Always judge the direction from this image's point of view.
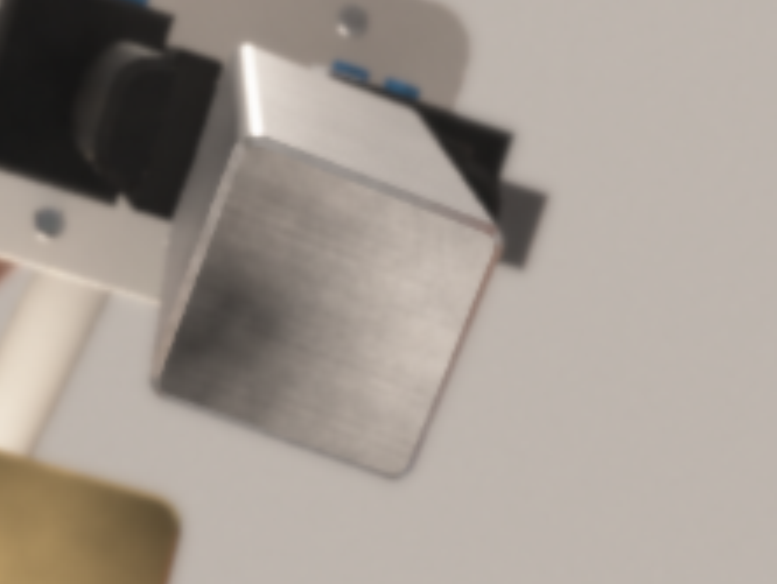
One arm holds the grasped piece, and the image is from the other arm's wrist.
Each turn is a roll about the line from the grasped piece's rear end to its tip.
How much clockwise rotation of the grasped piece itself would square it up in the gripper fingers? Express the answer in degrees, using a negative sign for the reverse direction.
-2
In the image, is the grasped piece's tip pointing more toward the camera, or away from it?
toward
